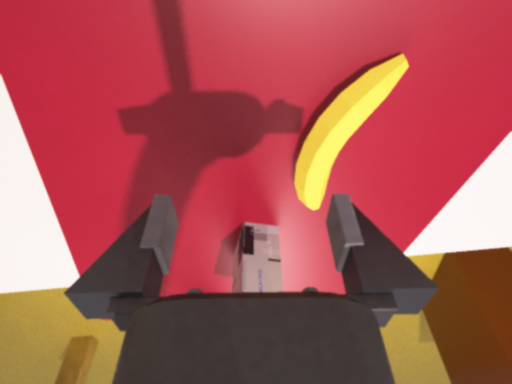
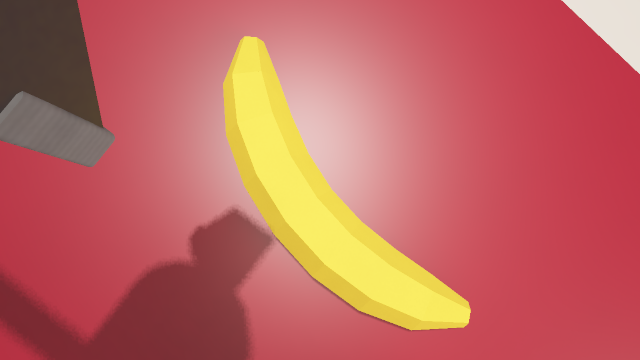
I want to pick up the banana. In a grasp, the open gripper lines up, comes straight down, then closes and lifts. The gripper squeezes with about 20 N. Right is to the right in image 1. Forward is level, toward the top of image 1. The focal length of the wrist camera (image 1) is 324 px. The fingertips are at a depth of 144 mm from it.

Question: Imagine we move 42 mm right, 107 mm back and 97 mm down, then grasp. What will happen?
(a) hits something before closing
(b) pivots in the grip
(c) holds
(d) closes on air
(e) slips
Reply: e
